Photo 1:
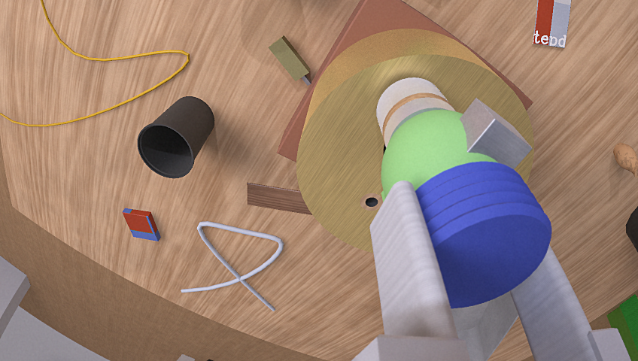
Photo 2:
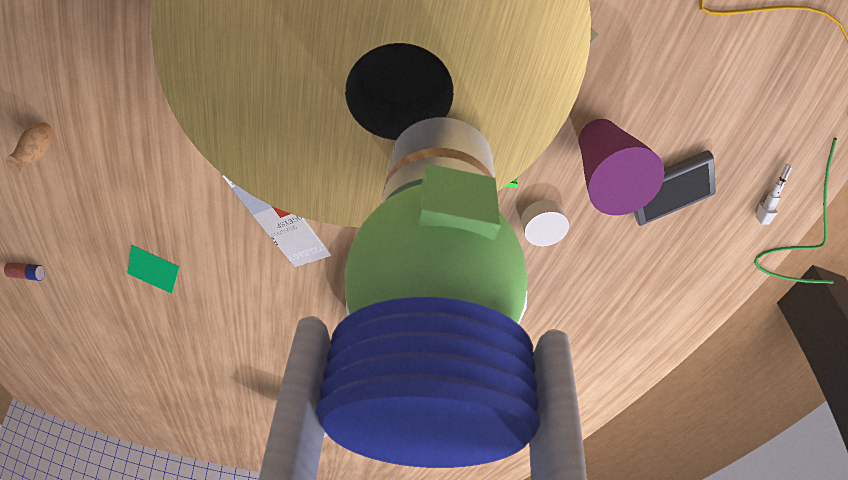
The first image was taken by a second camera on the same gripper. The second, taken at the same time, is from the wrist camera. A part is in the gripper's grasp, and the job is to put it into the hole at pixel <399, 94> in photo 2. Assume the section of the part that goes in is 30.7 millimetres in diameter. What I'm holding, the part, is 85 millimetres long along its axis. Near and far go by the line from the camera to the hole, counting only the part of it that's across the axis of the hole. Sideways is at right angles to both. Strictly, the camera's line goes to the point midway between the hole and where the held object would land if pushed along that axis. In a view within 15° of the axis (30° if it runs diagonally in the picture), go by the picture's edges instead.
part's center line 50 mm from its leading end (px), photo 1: (445, 179)
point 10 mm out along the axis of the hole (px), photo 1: (417, 163)
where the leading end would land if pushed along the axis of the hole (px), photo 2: (441, 154)
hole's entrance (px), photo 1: (414, 151)

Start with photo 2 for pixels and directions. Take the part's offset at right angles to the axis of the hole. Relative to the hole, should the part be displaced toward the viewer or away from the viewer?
Toward the viewer

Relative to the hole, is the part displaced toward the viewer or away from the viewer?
Away from the viewer
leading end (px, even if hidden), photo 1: (410, 109)
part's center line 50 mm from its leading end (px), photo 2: (435, 286)

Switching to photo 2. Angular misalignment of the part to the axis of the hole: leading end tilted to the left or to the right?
right
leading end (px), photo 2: (442, 159)
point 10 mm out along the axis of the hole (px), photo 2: (398, 109)
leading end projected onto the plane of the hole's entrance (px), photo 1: (409, 106)
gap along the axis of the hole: 2.8 mm

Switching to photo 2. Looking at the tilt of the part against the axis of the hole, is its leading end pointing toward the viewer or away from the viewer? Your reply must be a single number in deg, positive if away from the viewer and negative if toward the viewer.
-1
